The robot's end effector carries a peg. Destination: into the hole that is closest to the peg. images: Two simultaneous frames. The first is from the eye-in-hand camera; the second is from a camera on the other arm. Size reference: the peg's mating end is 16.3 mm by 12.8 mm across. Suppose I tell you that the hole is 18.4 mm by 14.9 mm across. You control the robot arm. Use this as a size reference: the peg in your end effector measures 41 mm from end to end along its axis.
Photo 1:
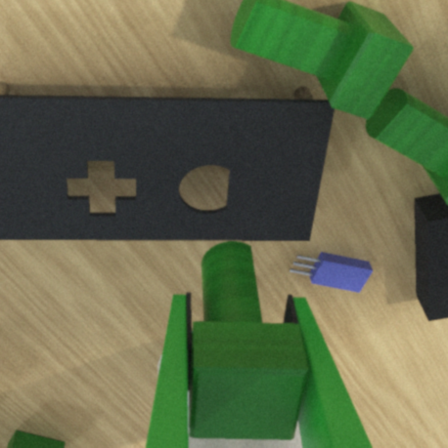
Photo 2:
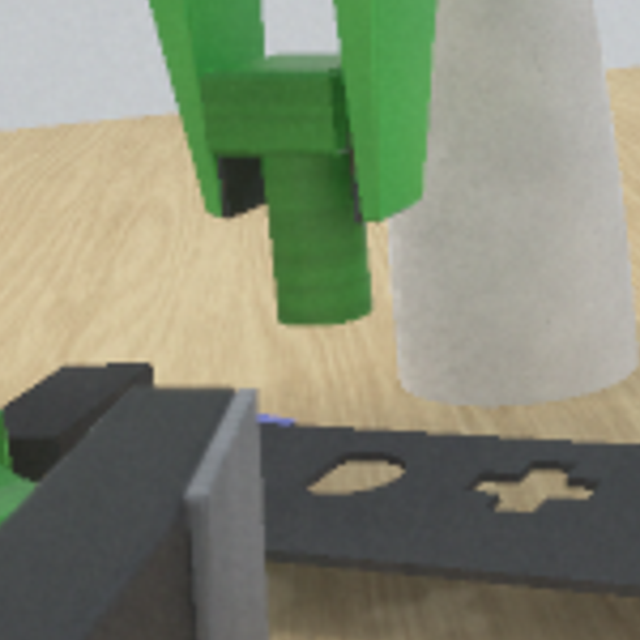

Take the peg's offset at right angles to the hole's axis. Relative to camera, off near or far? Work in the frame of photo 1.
Far
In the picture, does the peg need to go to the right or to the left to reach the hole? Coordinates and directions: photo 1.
It needs to go to the left.
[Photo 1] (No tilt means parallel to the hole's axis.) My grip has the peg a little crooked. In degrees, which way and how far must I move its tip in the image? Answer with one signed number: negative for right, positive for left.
1.6°
